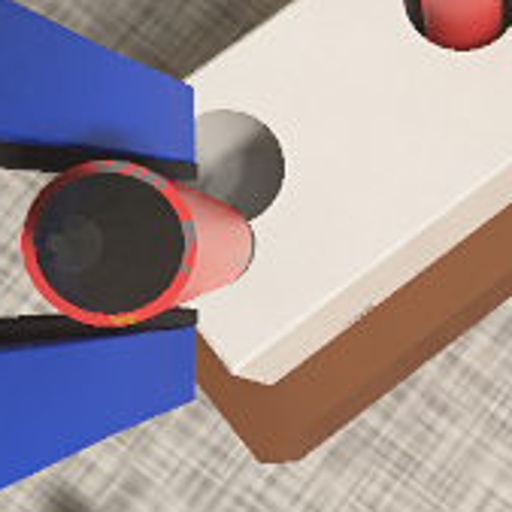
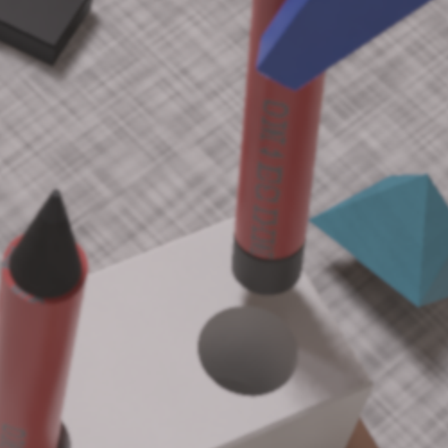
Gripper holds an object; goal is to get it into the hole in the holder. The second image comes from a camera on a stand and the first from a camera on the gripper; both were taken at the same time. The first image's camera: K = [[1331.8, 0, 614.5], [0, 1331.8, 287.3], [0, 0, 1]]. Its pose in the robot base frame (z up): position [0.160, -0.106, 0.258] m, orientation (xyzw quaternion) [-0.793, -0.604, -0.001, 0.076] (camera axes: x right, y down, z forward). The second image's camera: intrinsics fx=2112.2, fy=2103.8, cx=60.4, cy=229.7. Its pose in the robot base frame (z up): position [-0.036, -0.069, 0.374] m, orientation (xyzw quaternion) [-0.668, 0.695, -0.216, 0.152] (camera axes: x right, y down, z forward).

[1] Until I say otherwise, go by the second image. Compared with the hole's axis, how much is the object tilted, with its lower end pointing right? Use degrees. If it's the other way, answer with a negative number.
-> 8
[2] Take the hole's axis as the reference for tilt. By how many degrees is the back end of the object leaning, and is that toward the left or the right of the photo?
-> 8°, toward the left.
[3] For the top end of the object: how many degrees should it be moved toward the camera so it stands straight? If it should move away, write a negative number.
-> +8°
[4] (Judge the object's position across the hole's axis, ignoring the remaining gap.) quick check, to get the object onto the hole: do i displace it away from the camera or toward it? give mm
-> toward the camera, 11.4 mm
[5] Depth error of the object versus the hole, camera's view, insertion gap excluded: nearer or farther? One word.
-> farther
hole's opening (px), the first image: (223, 167)
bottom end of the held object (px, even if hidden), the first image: (210, 244)
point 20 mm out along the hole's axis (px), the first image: (191, 133)
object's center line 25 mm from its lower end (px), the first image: (192, 244)
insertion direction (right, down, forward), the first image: [-0.09, 0.12, 0.99]
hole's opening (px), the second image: (247, 350)
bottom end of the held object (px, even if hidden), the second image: (266, 271)
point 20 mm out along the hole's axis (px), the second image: (268, 290)
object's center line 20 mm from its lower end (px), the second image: (274, 189)
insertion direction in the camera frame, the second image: [-0.08, 0.50, 0.86]
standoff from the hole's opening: 6.2 mm
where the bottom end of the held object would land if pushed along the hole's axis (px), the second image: (259, 290)
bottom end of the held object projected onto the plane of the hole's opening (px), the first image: (220, 251)
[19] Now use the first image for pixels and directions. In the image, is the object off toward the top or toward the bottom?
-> Bottom
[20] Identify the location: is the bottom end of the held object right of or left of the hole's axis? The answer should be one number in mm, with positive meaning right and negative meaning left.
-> -0.1
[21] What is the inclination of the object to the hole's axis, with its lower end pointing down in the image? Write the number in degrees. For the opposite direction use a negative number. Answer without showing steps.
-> -9
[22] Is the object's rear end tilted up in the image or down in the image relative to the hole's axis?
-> down
